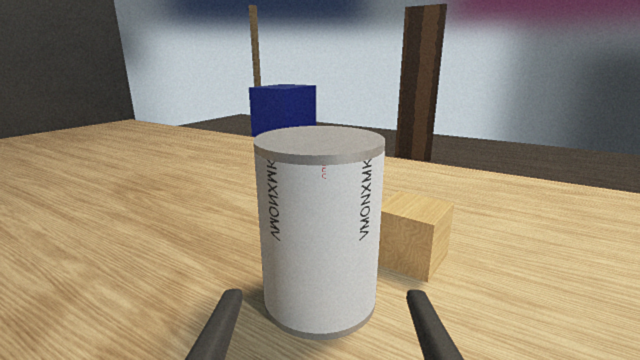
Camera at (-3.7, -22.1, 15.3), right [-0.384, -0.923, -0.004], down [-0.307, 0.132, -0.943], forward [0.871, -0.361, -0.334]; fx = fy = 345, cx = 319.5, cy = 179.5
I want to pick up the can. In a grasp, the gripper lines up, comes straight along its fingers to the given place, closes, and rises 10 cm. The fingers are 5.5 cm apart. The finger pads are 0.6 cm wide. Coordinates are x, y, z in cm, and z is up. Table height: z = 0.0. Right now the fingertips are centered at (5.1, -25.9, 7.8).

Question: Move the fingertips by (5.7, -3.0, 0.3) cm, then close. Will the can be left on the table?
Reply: Yes.

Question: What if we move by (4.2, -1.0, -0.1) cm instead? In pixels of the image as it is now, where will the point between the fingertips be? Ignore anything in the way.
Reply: (307, 236)

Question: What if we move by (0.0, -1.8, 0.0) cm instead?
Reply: (371, 282)
